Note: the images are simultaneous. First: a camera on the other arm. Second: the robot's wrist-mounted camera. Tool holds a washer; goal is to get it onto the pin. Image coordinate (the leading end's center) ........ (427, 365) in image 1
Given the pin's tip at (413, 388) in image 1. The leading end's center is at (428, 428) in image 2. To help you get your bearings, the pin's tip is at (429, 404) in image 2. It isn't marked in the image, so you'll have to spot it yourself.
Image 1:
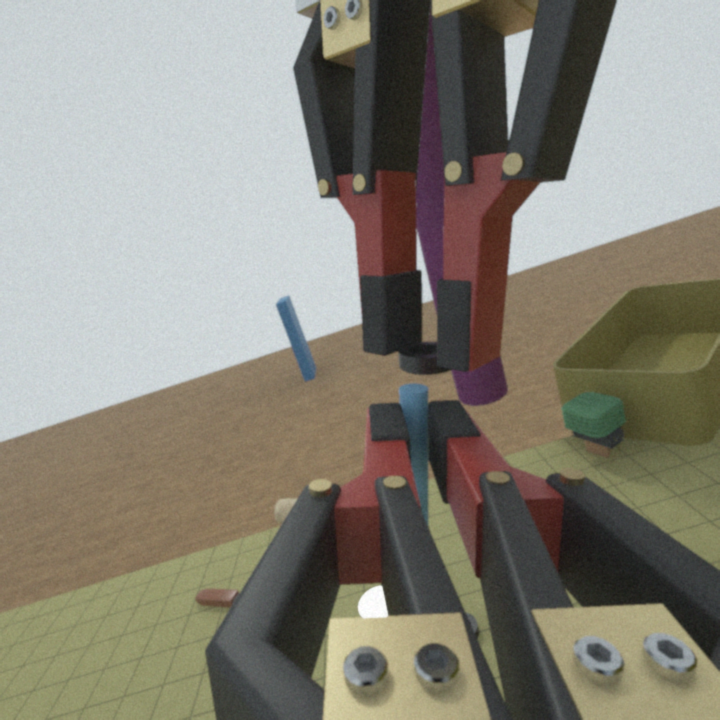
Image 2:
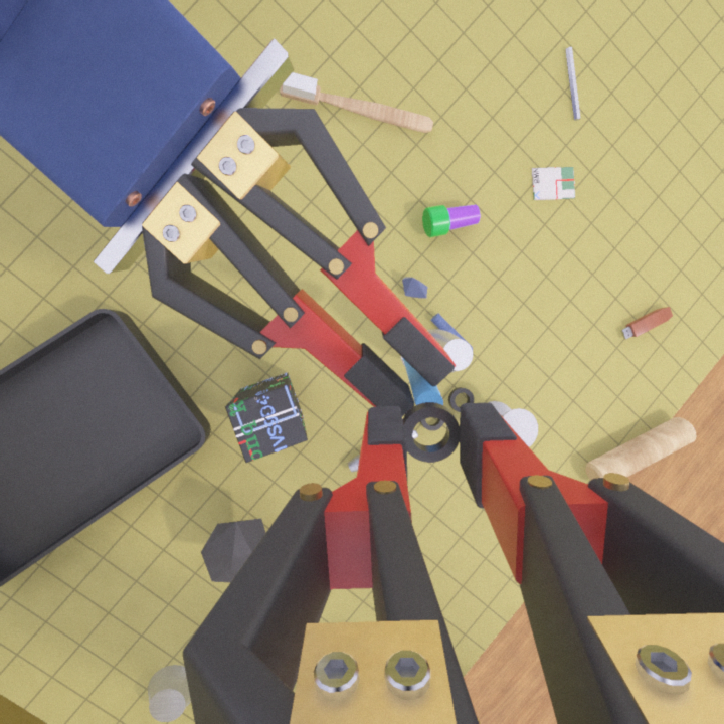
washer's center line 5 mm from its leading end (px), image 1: (427, 350)
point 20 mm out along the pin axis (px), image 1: (413, 325)
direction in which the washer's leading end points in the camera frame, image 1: [0.08, 0.95, 0.30]
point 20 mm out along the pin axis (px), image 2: (438, 428)
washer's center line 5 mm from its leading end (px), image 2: (431, 434)
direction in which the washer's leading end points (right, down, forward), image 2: [0.00, -0.22, 0.97]
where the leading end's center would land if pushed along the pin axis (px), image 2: (426, 421)
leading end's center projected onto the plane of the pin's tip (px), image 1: (427, 383)
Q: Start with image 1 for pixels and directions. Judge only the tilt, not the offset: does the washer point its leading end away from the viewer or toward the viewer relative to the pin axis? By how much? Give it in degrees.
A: 0.9° away
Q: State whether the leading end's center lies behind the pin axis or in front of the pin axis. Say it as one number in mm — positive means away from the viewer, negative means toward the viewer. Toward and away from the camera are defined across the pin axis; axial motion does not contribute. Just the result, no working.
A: 4.4
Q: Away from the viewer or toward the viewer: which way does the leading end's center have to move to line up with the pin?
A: toward
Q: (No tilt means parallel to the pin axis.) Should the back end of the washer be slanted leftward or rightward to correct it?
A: It should be slanted rightward.
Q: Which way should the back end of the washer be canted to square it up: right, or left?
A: It should be canted right.
